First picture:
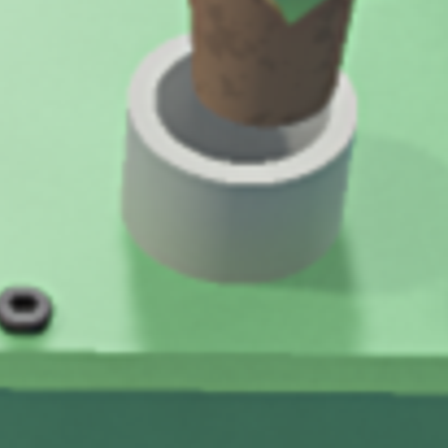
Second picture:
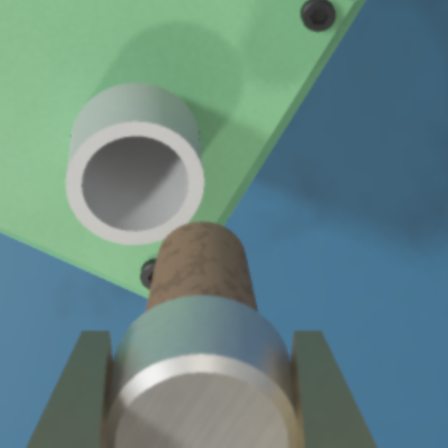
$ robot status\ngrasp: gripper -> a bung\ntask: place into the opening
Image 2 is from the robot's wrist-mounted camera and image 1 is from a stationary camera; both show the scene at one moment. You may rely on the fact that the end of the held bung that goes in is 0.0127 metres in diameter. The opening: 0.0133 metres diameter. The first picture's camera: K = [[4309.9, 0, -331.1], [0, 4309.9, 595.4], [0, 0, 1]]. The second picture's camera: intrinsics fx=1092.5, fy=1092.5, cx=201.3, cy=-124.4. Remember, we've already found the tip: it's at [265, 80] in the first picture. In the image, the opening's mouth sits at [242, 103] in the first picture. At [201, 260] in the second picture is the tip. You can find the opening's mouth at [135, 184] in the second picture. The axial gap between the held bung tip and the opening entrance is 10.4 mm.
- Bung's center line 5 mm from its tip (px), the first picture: [269, 25]
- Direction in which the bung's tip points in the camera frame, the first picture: [0.05, 0.68, 0.73]
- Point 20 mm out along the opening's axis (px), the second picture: [134, 284]
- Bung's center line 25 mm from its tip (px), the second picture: [201, 421]
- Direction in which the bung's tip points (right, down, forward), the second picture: [0.00, -0.26, 0.96]
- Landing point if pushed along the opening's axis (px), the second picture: [197, 210]
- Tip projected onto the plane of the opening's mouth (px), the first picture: [252, 184]
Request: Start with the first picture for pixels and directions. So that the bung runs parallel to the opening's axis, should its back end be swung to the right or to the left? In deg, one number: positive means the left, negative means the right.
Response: -2.0
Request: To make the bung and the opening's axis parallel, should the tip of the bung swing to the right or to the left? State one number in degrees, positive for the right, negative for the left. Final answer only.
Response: -2.0
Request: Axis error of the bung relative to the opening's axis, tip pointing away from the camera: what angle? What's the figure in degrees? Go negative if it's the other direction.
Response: -2.5
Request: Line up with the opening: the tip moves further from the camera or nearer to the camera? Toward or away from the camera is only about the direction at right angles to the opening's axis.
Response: Further
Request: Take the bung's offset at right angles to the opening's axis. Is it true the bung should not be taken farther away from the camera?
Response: No
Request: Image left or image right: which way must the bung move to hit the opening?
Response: Image left
